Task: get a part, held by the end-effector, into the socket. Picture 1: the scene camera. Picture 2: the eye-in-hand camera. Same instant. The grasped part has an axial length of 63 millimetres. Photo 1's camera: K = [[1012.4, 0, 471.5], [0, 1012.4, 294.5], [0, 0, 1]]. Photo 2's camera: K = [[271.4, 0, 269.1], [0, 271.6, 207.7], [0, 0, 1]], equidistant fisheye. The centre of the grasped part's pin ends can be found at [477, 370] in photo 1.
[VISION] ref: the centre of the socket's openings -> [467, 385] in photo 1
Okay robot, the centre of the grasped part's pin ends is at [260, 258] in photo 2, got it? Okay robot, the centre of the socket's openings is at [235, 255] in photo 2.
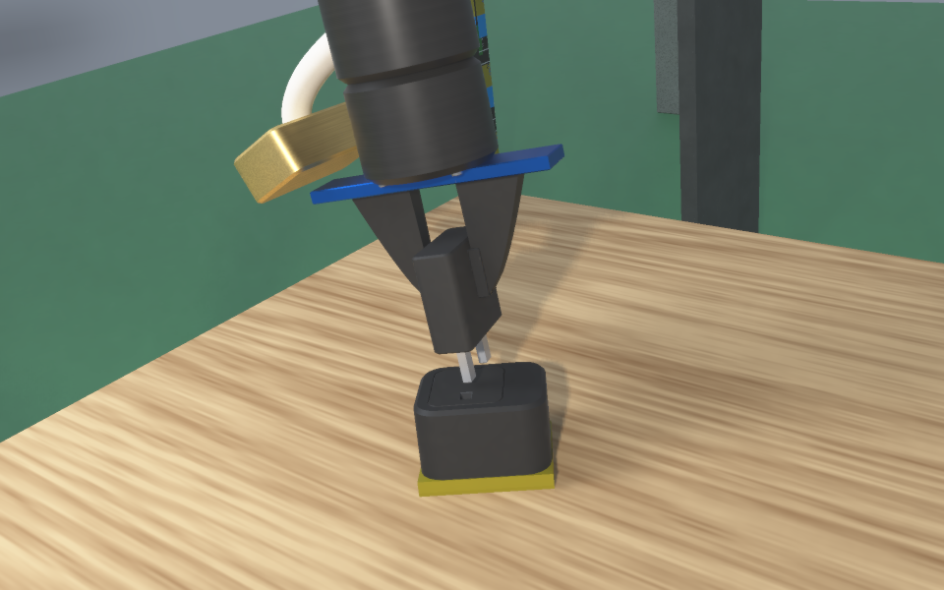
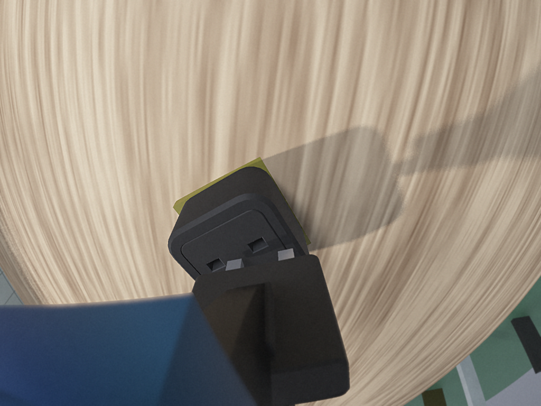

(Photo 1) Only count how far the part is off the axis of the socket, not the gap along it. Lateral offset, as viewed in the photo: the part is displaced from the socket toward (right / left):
Right
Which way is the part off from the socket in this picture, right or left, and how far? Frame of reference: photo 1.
Right, 5.6 mm
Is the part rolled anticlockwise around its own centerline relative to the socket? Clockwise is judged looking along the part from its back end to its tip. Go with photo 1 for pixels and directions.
no
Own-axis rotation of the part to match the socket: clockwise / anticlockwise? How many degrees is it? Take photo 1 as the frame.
anticlockwise, 16°
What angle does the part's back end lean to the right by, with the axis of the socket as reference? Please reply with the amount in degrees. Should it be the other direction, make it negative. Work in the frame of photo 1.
-6
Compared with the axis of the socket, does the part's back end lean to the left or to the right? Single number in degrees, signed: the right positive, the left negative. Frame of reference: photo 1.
-6
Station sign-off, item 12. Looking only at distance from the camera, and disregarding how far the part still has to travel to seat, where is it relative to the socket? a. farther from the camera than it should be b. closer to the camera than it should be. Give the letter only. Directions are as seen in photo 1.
a
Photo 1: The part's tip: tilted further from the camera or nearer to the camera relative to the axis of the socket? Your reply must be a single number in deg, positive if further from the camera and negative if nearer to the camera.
-1
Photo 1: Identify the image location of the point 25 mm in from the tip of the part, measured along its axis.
[466, 320]
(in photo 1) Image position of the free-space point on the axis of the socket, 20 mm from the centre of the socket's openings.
[462, 344]
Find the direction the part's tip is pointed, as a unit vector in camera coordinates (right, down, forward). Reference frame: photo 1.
[0.21, 0.93, 0.29]
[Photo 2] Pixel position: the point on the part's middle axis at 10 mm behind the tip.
[260, 272]
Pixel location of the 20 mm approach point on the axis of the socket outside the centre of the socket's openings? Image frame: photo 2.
[233, 288]
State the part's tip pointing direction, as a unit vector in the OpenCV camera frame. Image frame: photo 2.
[-0.01, -0.38, 0.92]
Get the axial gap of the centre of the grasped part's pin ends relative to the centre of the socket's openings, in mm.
3.1 mm
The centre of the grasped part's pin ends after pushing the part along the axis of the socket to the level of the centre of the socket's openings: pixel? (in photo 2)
[260, 253]
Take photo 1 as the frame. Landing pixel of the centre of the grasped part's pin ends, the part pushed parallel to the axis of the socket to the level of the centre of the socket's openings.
[478, 376]
